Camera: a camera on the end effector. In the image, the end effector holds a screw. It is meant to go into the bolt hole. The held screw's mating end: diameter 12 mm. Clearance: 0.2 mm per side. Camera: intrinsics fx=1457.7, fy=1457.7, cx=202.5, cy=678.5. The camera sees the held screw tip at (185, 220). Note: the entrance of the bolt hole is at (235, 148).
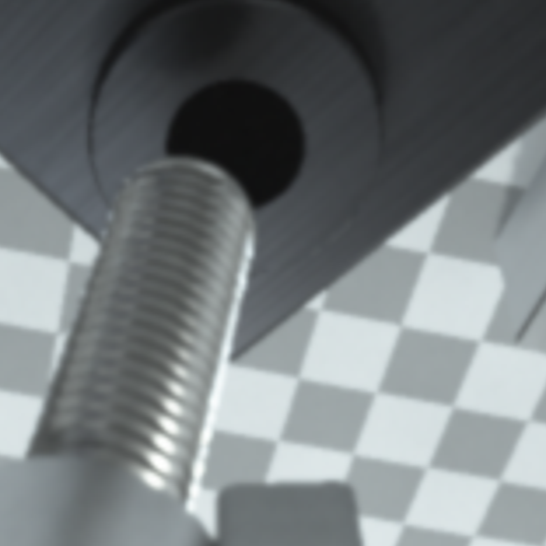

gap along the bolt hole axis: 10.2 mm
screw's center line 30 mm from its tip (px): (118, 447)
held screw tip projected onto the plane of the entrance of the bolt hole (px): (187, 158)
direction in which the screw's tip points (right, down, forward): [0.15, -0.73, 0.66]
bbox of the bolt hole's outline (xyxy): [165, 79, 306, 212]
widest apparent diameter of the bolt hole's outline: 141 px
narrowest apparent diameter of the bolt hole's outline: 132 px
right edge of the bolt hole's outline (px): (306, 149)
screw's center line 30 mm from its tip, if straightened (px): (176, 449)
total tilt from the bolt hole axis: 8 deg
